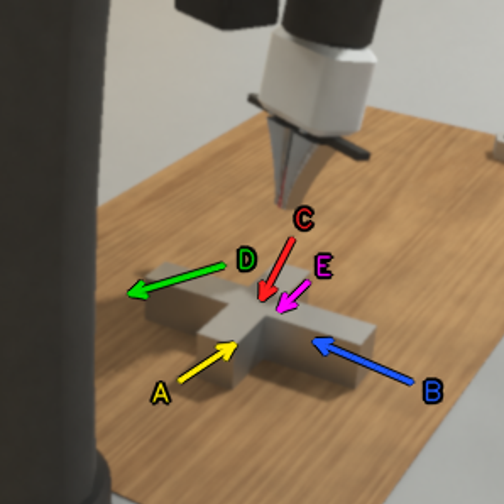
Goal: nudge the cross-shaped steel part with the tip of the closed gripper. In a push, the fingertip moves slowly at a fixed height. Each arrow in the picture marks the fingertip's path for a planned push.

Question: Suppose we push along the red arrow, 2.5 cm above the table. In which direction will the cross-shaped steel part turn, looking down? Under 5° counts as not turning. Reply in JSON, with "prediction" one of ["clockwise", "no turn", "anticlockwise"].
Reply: {"prediction": "no turn"}
